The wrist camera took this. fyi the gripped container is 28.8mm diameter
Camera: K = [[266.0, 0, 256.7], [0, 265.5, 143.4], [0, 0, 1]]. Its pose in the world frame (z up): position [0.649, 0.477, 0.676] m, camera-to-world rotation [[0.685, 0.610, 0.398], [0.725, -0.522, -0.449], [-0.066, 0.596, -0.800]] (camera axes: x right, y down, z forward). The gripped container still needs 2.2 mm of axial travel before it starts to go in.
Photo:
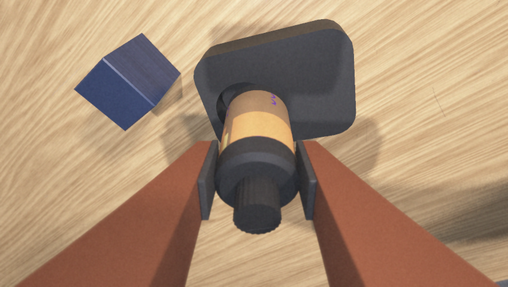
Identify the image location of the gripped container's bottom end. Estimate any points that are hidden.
[257, 110]
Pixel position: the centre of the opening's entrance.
[246, 110]
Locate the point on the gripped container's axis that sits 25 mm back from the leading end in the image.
[257, 140]
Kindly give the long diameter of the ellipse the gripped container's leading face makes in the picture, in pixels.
51
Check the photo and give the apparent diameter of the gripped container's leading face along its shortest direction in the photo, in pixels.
44
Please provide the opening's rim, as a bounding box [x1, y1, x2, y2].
[216, 82, 276, 135]
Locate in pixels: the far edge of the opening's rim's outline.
[242, 134]
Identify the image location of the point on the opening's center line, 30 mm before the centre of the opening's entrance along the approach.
[238, 146]
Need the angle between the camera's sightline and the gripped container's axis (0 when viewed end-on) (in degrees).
30
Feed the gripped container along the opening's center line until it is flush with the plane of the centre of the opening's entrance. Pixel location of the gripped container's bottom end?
[257, 108]
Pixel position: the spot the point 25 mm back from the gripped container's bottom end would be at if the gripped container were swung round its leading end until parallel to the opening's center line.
[253, 140]
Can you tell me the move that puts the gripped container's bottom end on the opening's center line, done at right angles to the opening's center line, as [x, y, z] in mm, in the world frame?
[-2.8, -5.2, 0.0]
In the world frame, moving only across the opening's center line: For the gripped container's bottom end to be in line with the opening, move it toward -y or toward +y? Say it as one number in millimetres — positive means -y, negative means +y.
+5
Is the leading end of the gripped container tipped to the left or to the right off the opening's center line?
Left
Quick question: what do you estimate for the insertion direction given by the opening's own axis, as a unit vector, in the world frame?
[0.00, 0.00, -1.00]
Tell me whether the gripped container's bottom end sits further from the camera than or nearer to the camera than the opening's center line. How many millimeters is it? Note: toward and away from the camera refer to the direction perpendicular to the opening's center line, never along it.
2 mm nearer
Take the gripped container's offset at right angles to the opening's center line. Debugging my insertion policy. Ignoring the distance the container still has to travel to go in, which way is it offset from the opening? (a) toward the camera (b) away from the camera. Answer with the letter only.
a
